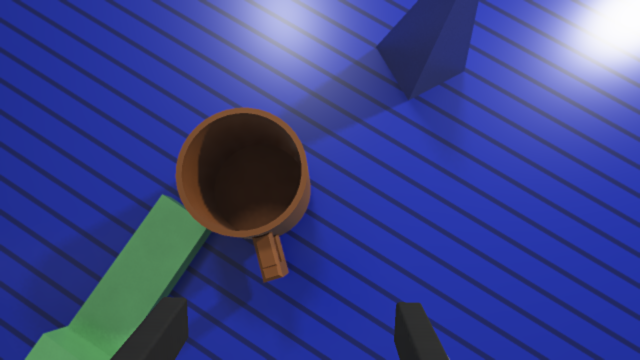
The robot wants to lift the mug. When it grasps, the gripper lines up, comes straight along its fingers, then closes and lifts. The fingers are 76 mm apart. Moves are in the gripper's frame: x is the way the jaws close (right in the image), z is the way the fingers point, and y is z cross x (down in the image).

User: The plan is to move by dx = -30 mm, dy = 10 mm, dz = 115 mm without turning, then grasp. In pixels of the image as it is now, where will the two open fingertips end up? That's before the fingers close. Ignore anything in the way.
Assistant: (202, 240) and (317, 243)

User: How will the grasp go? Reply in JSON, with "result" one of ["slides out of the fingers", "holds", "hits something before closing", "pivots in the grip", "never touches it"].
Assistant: {"result": "holds"}

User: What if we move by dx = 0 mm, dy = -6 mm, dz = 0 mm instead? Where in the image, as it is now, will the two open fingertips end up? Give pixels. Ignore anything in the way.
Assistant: (187, 301) and (395, 306)

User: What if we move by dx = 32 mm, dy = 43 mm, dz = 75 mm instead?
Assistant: (290, 320) and (423, 323)
